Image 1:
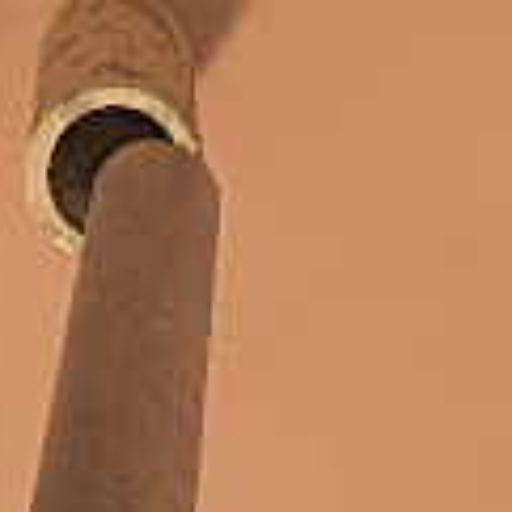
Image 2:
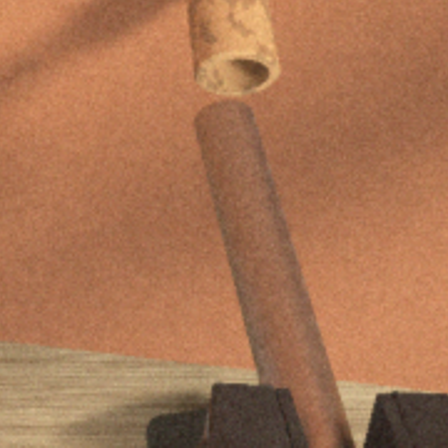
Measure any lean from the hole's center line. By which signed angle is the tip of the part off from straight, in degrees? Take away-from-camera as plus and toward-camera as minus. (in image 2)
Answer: +7°
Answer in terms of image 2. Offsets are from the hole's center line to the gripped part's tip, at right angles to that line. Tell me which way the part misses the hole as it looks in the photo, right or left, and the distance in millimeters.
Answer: Left, 3 millimeters
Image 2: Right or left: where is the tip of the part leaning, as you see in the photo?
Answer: left
